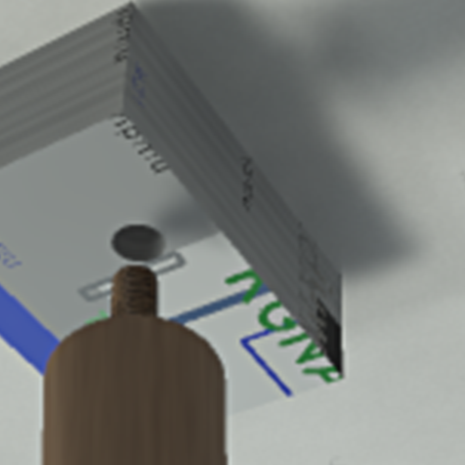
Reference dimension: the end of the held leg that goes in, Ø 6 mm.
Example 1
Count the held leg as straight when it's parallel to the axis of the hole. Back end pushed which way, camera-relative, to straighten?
Away from the camera.

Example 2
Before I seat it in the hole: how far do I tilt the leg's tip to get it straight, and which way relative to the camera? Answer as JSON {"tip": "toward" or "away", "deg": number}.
{"tip": "toward", "deg": 9}

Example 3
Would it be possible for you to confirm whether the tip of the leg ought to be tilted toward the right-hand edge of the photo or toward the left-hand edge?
It ought to be tilted toward the right-hand edge.

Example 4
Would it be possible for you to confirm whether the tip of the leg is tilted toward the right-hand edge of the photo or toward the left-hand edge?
It is tilted toward the left-hand edge.

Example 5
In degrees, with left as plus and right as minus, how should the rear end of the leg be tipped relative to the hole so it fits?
+3°

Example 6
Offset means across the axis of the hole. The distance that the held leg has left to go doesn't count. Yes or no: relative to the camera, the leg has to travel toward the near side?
No

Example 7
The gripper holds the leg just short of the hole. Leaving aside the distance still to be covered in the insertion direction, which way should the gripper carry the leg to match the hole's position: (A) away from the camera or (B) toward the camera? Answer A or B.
A

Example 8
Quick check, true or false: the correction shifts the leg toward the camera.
False
